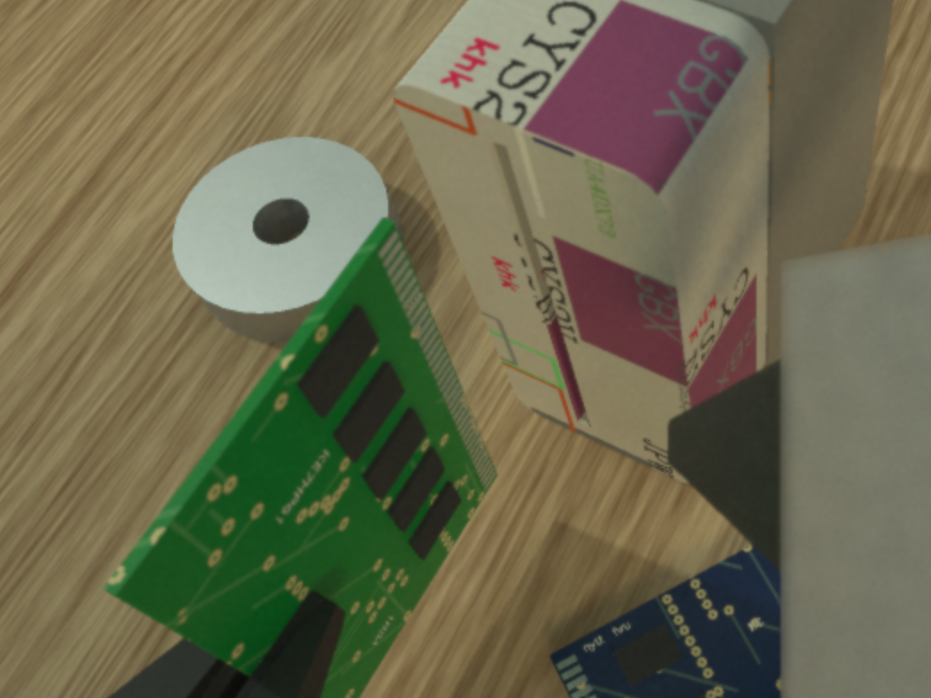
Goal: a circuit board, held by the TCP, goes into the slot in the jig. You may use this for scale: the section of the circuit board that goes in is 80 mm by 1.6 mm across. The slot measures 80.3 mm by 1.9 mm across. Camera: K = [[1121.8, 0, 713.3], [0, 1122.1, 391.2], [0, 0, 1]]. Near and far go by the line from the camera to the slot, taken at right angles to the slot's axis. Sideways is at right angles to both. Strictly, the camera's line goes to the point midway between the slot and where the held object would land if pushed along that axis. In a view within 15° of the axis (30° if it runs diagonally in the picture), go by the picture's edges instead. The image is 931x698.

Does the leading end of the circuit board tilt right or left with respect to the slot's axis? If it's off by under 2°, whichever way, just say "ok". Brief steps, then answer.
Leading end at (453, 372)
30 mm back along its center line: (337, 546)
If it were straight, that would be at (333, 544)
The difference has a component of 4.5 px right
At about 7.41 px/mm, that's 4.5 / 7.41 = 0.6 mm
Its back end leans asin(0.6 / 30) = 1° that way, so its leading end points left
Answer: ok
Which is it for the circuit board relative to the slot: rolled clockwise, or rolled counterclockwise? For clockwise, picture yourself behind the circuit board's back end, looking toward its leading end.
clockwise
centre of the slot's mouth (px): (549, 312)
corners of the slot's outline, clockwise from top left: (493, 150), (505, 155), (586, 421), (578, 417)
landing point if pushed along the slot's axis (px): (516, 282)
